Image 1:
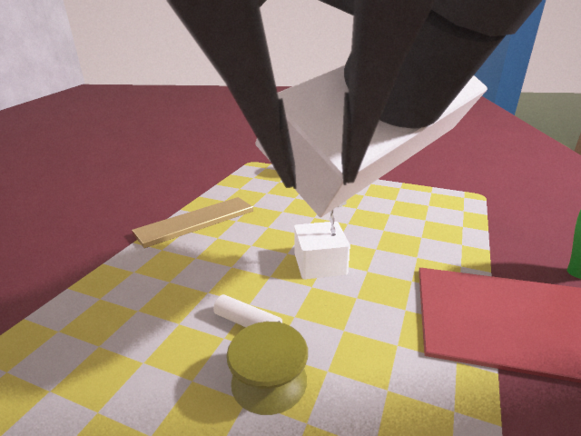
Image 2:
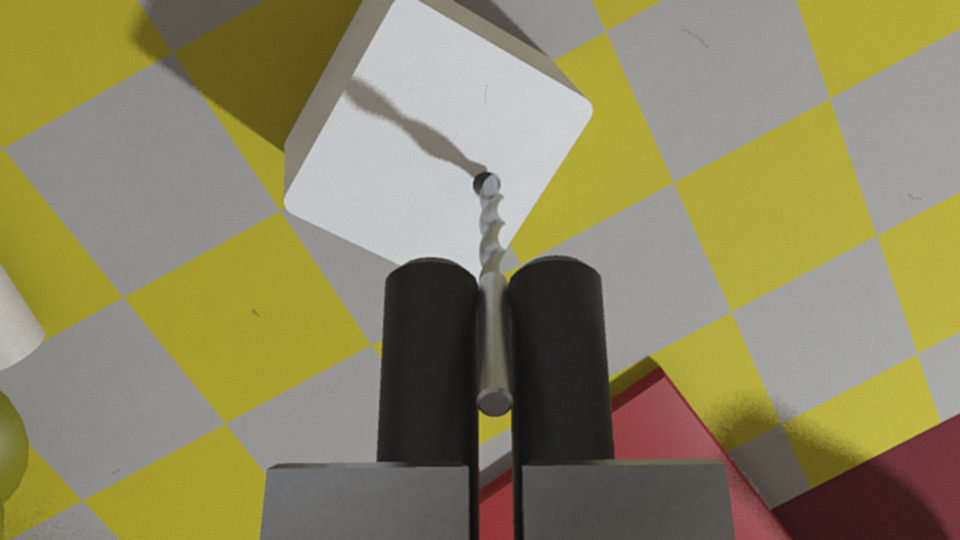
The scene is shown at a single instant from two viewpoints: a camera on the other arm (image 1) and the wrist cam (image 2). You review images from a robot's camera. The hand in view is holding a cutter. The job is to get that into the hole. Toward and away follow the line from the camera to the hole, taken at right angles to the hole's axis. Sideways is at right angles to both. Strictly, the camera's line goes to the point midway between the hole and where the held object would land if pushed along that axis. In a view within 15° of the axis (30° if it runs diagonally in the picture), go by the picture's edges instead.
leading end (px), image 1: (333, 232)
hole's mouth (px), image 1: (332, 234)
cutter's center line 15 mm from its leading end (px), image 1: (331, 217)
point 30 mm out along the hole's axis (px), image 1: (334, 201)
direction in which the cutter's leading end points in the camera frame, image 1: [0.13, 0.80, 0.59]
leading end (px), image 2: (491, 185)
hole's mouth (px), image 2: (485, 184)
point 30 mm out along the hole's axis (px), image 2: (522, 260)
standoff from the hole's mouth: 1.4 mm
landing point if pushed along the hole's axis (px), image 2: (490, 182)
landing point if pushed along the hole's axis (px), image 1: (333, 233)
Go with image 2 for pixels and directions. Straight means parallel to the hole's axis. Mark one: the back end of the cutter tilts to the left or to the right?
left
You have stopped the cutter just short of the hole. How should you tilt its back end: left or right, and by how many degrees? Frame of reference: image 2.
Right, 9°
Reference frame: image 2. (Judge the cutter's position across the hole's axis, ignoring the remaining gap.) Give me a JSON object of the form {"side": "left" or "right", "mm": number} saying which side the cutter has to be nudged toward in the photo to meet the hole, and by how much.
{"side": "left", "mm": 0.9}
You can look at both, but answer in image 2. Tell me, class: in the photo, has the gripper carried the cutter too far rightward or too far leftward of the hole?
It has carried it too far rightward.
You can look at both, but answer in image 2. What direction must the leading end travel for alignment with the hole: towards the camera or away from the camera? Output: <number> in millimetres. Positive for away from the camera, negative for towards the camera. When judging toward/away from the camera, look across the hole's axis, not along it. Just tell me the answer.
0.0
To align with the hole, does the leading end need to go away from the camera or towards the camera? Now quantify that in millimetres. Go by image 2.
0.0 mm
